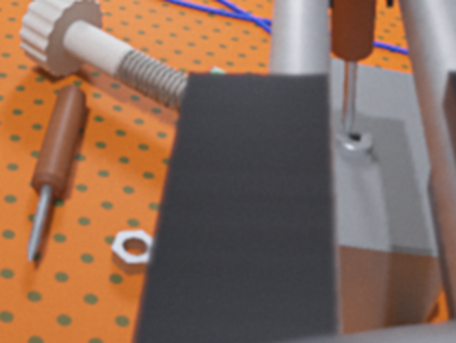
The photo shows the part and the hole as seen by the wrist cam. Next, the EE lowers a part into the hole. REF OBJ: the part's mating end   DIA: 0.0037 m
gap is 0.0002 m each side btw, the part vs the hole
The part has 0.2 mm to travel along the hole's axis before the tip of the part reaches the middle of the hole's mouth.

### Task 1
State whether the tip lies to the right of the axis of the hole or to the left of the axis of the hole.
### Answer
left
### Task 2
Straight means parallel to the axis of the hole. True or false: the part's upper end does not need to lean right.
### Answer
false
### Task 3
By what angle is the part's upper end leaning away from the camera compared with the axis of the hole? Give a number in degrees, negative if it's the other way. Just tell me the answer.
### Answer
-14
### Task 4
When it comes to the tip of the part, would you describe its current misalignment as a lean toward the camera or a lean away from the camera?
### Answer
Away
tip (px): (347, 134)
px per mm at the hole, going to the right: 3.2
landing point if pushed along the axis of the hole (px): (347, 134)
